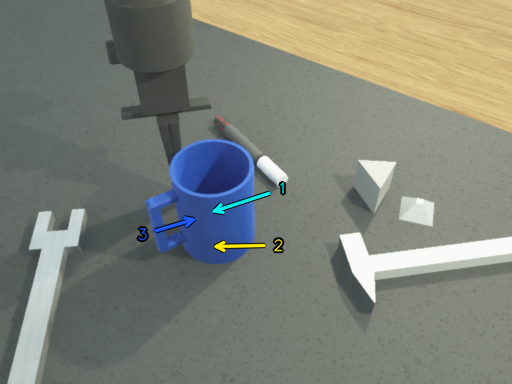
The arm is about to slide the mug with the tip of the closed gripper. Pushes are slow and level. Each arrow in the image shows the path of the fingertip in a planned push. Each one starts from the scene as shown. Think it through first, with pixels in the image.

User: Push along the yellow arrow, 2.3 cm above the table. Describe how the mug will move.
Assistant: Center of mass: (210, 209)
Path: (264, 245) to (216, 246)
Looking along the push, its line passes 3.1 cm left of the center of mass.
Pushing on the left turns it clockwise.
Answer: It slides, and turns clockwise by about 30° (seen from above).

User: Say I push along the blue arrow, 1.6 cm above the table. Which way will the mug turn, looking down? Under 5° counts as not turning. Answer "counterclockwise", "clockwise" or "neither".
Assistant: Center of mass: (210, 209)
Path: (155, 230) to (193, 219)
Looking along the push, its line passes 1.7 cm left of the center of mass.
Pushing on the left turns it clockwise.
Answer: clockwise
